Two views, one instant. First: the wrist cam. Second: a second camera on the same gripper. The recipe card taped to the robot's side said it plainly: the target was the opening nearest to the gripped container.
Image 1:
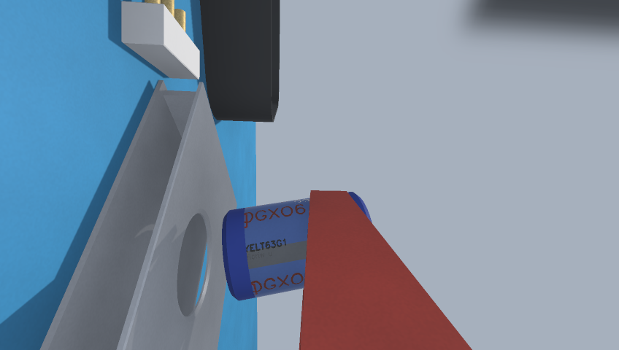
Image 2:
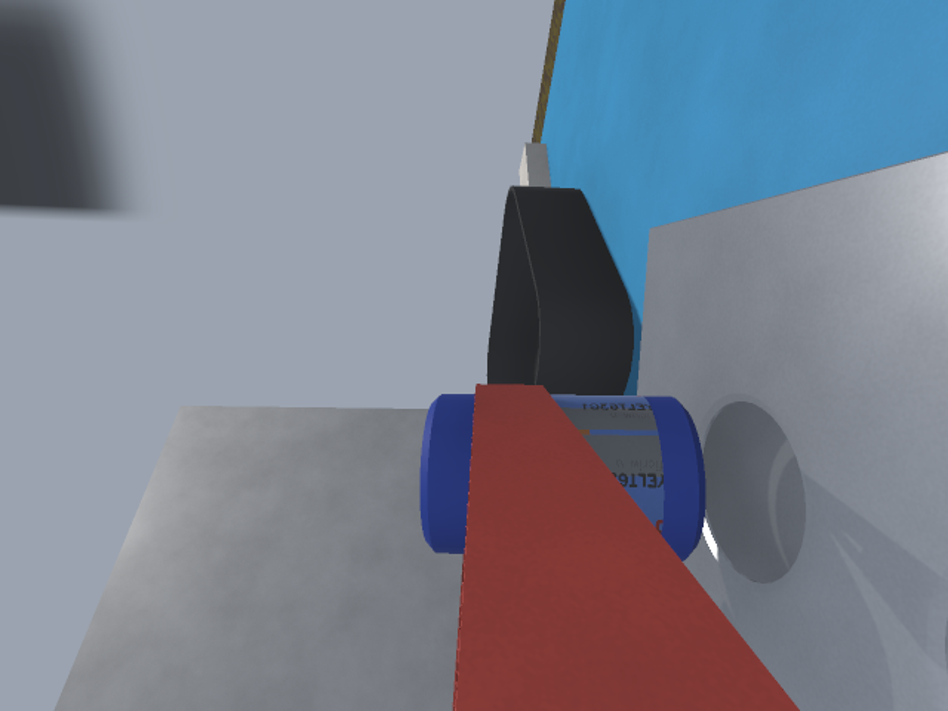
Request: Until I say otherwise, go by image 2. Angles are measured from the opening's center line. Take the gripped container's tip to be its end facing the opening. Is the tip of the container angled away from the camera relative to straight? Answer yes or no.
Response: no

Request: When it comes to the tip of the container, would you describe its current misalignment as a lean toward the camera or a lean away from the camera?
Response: Toward

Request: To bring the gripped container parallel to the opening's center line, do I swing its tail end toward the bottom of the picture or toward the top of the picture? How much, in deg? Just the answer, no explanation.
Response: Down, 1.3°

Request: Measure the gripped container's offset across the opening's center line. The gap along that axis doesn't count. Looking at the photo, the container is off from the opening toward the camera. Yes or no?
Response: No
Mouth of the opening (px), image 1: (197, 262)
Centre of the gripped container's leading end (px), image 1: (230, 254)
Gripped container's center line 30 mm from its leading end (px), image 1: (299, 242)
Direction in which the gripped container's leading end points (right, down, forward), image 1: [-0.98, 0.14, -0.14]
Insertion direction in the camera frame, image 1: [-1.00, -0.02, -0.08]
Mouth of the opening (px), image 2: (739, 488)
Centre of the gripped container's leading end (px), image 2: (680, 476)
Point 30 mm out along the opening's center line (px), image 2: (612, 488)
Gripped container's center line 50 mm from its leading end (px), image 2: (468, 471)
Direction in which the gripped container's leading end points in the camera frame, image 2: [1.00, 0.00, -0.09]
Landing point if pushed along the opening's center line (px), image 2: (731, 476)
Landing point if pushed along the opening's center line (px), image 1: (200, 254)
